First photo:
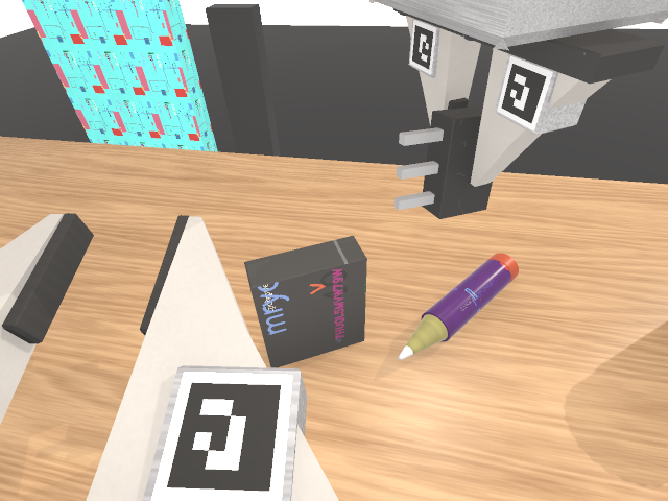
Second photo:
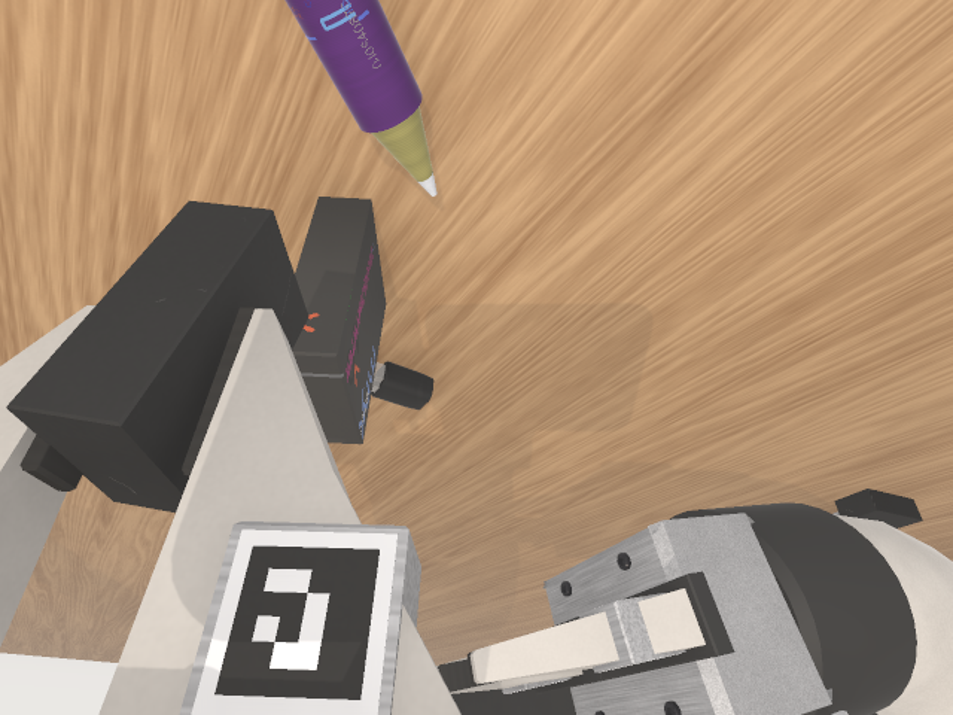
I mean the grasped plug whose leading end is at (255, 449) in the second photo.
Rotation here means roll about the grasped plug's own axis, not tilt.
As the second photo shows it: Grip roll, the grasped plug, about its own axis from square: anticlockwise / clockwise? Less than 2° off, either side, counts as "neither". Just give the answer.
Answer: Clockwise
